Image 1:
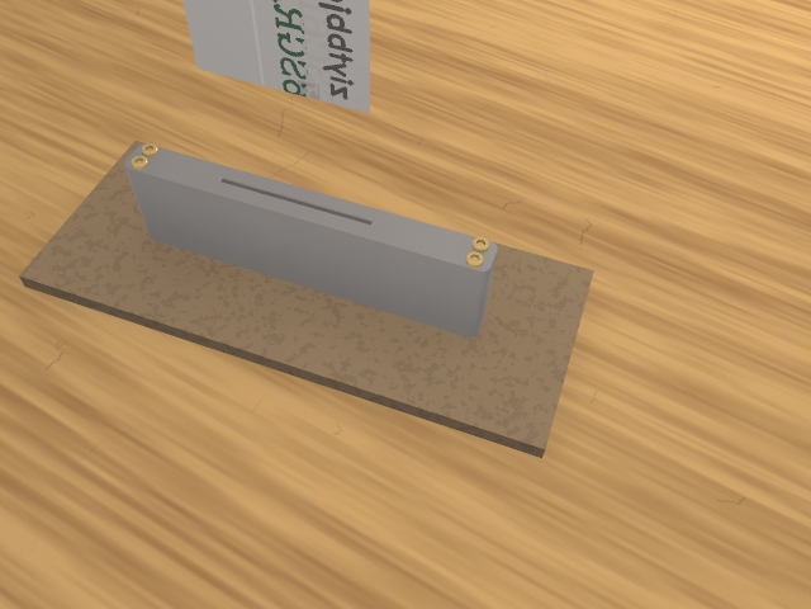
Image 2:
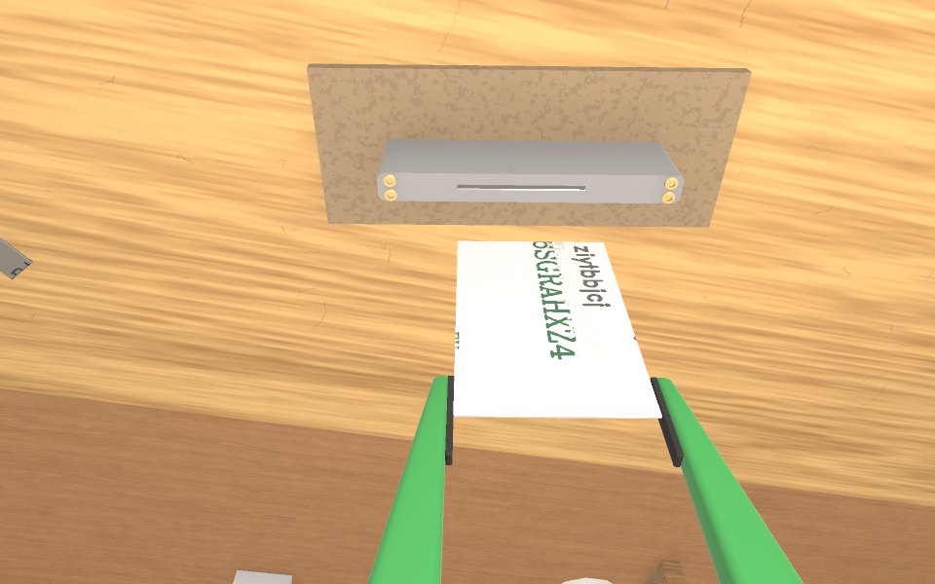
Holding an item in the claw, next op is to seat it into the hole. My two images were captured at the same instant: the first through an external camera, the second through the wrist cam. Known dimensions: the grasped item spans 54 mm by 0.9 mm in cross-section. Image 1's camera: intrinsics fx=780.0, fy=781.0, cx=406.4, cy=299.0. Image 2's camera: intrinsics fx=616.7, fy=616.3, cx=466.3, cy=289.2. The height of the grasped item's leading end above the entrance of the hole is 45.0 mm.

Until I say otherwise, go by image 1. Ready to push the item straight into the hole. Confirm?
Yes. It's lined up and straight, so guide it straight in.
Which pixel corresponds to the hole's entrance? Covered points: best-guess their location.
[294, 200]
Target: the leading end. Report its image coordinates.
[282, 90]
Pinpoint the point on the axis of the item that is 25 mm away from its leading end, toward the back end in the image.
[273, 12]
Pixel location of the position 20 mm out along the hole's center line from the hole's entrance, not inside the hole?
[289, 155]
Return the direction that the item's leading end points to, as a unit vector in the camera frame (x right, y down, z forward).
[-0.03, 0.60, 0.80]
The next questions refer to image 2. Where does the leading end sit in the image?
[530, 242]
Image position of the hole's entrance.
[521, 187]
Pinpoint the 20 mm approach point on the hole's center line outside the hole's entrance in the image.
[524, 210]
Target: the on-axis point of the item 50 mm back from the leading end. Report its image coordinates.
[543, 328]
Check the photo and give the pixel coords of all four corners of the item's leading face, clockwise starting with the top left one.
[461, 240], [599, 242], [599, 244], [461, 242]
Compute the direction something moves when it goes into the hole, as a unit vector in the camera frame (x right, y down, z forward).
[0.00, -0.59, 0.81]
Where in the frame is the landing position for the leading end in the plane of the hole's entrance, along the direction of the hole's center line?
[521, 187]
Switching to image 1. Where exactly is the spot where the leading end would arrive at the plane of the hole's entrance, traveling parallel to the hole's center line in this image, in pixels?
[295, 200]
